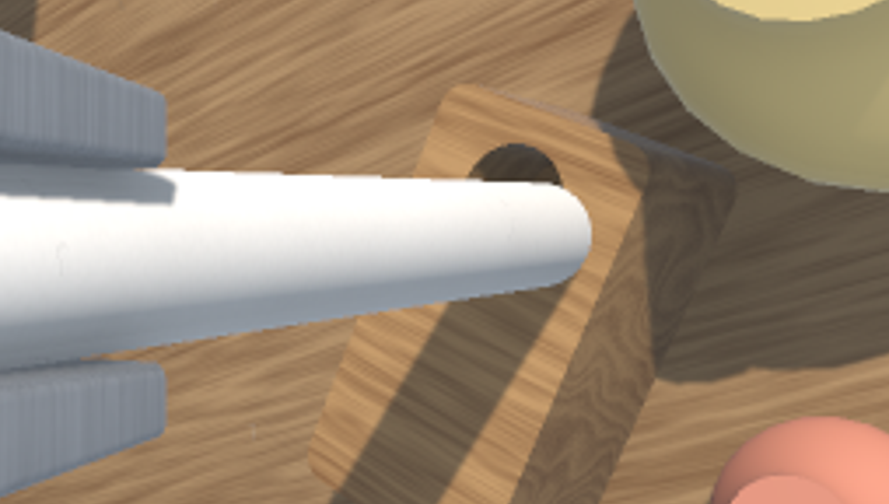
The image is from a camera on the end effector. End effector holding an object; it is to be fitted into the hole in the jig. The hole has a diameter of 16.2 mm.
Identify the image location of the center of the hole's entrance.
[511, 200]
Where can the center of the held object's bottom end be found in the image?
[538, 235]
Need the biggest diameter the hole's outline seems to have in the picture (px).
114
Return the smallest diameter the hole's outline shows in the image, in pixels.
101
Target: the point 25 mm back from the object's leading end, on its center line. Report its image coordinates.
[474, 238]
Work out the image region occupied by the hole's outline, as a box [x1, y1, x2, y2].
[461, 143, 563, 256]
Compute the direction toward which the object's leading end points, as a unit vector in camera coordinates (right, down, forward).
[0.57, -0.06, 0.82]
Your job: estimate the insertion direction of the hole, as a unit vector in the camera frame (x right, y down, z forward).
[0.71, 0.03, 0.71]
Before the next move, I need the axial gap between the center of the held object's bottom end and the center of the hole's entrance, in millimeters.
1.6
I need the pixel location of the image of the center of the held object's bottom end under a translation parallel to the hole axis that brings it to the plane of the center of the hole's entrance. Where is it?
[544, 235]
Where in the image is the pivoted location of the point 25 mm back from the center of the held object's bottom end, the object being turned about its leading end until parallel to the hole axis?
[441, 222]
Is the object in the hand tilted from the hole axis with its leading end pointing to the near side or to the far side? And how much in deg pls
11.1 degrees to the far side
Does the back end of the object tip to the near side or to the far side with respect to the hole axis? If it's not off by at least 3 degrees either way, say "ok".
near side
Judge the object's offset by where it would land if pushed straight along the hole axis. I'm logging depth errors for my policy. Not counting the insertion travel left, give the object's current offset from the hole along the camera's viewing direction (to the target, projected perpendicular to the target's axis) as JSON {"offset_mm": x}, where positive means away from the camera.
{"offset_mm": -6.1}
